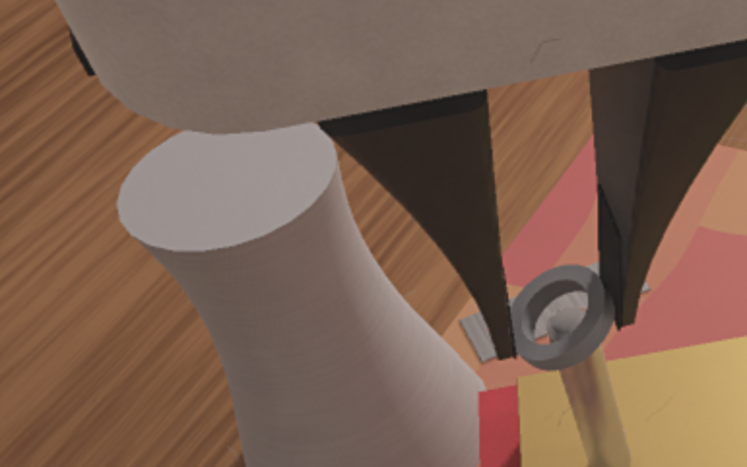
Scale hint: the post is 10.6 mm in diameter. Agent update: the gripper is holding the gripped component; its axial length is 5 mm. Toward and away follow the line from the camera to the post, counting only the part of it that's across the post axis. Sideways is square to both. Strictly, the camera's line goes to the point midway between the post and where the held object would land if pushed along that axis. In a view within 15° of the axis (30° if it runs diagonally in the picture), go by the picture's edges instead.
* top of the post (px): (569,320)
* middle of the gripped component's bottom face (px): (567,323)
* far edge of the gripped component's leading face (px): (555,284)
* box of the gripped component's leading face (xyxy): [518, 276, 616, 371]
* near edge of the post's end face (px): (572,333)
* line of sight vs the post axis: 43°

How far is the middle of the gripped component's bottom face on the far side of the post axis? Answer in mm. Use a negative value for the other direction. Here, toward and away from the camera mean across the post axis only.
-5.3

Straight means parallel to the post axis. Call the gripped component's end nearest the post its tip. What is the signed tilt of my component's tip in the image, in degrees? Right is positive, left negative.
20°

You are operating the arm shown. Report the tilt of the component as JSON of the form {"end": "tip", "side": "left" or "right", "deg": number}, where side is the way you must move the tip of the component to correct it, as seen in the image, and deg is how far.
{"end": "tip", "side": "left", "deg": 20}
